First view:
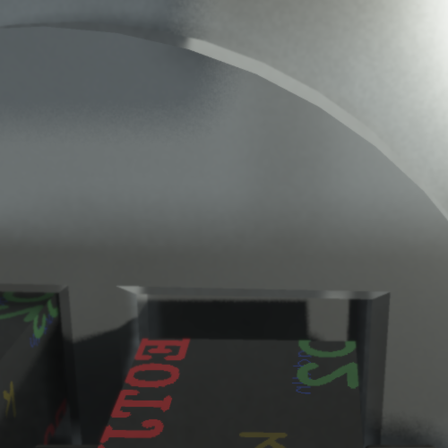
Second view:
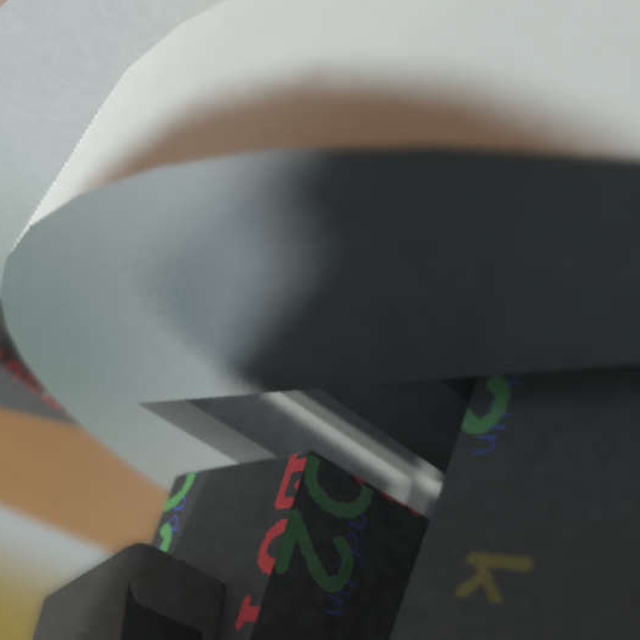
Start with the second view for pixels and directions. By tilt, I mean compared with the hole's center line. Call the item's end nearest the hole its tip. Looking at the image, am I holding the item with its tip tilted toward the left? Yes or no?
Yes
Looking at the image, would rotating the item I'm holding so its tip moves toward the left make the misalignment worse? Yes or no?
Yes
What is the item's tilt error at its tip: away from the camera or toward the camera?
The tip is off by 4° away from the camera.
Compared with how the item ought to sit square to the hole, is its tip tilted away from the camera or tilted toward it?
Away from the camera
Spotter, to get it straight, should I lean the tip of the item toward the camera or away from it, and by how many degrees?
Toward the camera, 4°
